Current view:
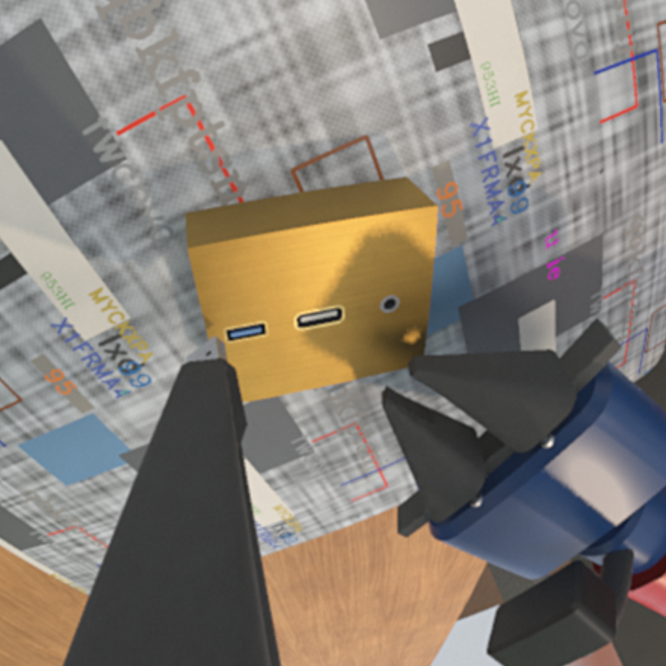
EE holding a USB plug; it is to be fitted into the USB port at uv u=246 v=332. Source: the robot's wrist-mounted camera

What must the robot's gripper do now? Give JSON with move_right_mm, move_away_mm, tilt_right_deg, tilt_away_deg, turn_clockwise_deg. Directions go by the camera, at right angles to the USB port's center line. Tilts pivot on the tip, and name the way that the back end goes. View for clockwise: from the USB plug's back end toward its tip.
{"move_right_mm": 13.3, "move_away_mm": -0.1, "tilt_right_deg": -1, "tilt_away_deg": 0, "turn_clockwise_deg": 31}

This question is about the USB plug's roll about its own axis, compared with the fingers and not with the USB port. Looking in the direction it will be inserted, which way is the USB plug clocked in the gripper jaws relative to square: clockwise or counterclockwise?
Counterclockwise

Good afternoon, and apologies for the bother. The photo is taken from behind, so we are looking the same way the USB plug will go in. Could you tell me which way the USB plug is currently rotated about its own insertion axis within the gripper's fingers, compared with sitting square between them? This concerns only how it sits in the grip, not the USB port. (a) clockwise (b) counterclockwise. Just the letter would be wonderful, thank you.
b

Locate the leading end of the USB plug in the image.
[205, 350]

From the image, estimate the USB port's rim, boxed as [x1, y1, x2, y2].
[225, 322, 266, 341]

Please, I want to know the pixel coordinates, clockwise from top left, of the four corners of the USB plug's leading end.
[185, 357], [215, 334], [225, 343], [195, 364]

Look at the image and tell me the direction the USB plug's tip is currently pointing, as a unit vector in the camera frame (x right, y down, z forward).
[-0.16, -0.57, 0.81]

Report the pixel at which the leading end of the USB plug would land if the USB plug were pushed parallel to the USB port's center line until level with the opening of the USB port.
[204, 338]

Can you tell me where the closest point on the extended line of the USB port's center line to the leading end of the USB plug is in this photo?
[248, 343]

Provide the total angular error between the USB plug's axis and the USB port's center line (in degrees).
1
